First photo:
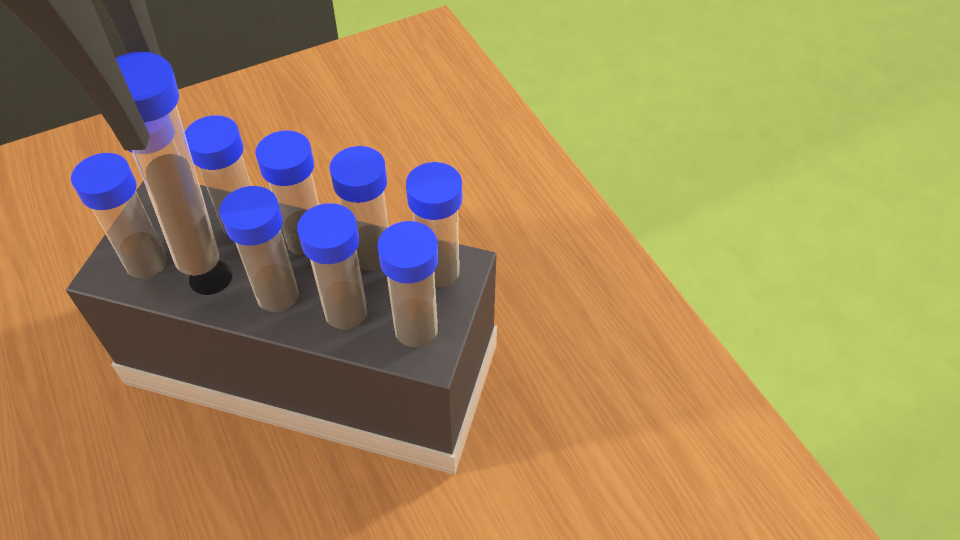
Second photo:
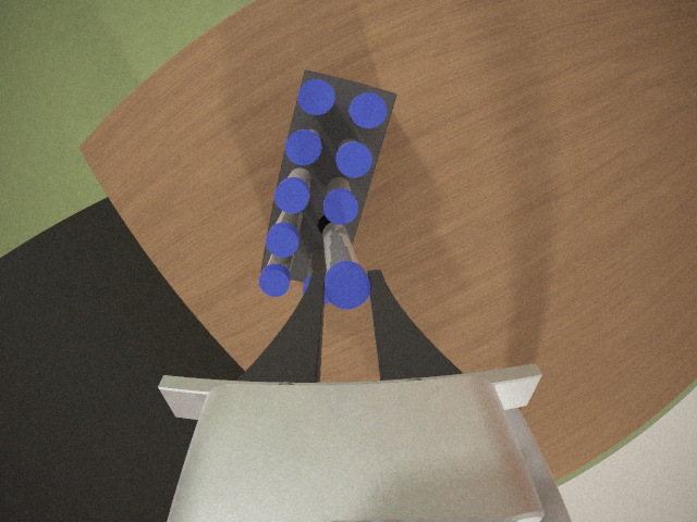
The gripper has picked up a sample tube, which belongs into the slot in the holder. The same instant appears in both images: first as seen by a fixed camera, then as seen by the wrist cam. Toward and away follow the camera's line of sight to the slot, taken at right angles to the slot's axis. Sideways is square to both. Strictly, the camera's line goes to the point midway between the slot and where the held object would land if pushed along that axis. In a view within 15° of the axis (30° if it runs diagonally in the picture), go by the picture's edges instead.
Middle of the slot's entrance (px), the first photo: (210, 277)
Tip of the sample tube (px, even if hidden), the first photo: (197, 258)
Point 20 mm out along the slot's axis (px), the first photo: (197, 246)
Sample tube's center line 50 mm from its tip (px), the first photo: (168, 173)
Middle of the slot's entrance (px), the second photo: (329, 225)
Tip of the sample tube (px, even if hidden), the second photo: (334, 233)
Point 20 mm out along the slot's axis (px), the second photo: (328, 234)
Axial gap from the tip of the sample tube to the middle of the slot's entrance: 18 mm
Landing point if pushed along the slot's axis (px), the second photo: (334, 224)
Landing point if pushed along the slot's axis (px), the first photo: (208, 285)
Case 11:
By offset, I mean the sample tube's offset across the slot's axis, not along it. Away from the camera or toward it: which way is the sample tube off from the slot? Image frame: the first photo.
toward
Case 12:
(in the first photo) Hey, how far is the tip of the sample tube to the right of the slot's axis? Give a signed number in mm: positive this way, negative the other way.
-2
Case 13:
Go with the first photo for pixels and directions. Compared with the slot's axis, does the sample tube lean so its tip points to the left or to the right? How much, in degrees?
Left, 3°
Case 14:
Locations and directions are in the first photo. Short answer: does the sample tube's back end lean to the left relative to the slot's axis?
No
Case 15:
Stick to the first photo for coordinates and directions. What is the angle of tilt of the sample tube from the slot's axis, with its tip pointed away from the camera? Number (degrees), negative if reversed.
+5
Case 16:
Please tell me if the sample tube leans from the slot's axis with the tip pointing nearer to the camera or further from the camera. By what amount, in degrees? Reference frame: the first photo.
Further, 5°
